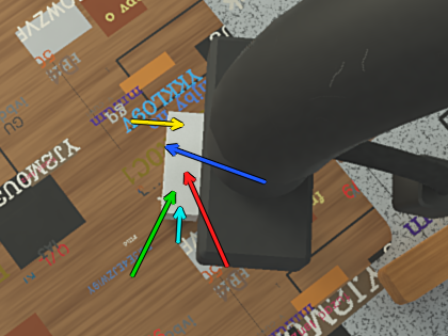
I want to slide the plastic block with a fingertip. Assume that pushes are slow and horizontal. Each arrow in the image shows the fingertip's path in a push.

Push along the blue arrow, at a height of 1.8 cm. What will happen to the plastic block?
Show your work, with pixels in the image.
The push goes from (264, 181) to (167, 146).
In the image, it goes mostly left.
The center of mass is at (182, 166).
The push's line passes above the center of mass.
Pushing left, above the center of mass, turns it counterclockwise.
Answer: It slides, and turns counterclockwise by about 30° (seen from above).
